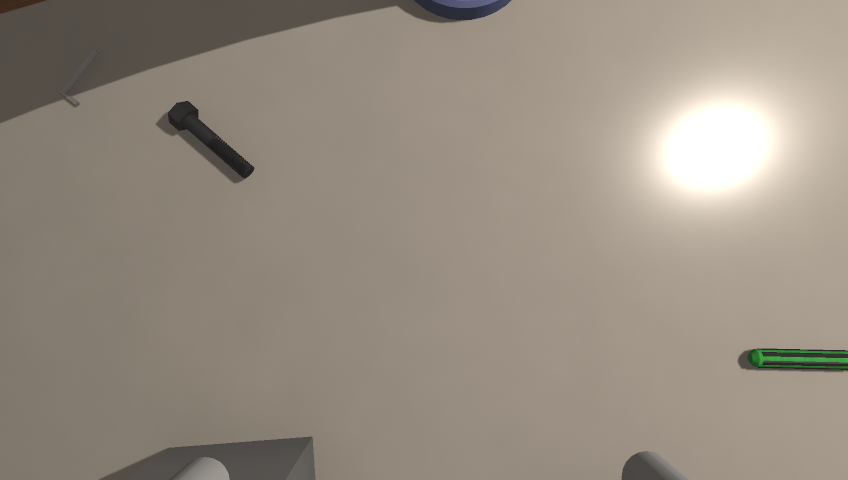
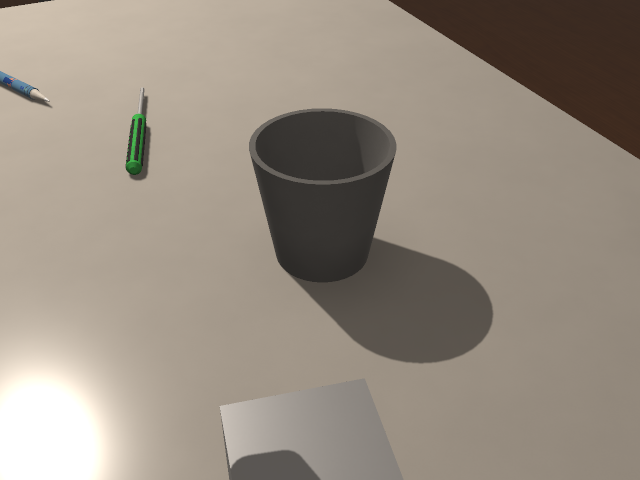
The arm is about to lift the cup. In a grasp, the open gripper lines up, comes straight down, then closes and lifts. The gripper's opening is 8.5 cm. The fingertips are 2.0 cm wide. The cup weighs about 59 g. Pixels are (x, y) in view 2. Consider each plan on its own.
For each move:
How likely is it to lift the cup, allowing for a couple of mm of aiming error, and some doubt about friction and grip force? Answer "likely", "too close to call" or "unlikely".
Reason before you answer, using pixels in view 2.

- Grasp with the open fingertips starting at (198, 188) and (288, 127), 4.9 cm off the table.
Way in: clear.
Between the pads: nothing. They close 0.5 cm to the side of it.
Answer: unlikely

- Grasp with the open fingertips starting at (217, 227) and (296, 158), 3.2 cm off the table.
Way in: clear.
The fingers overlap it by 4.4 cm from their tips.
They meet a corner or a slope.
That's too steep for friction to hold.
Answer: unlikely

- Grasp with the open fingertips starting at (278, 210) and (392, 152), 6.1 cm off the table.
Way in: clear.
The fingers overlap it by 1.6 cm from their tips.
Width at the pads: 7.6 cm
Once gripped, the pads press on it about 20° from head-on.
Weight: about 59 g
Center of mass: (322, 204), 1.5 cm horizontally from the middle of where it's gripped
The pads can hold that.
Answer: likely

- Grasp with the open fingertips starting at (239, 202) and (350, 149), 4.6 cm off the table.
Way in: clear.
The fingers overlap it by 3.1 cm from their tips.
Width at the pads: 7.2 cm
Once gripped, the pads press on it about 20° from head-on.
Weight: about 59 g
Center of mass: (322, 204), 2.3 cm horizontally from the middle of where it's gripped
The pads can hold that.
Answer: likely
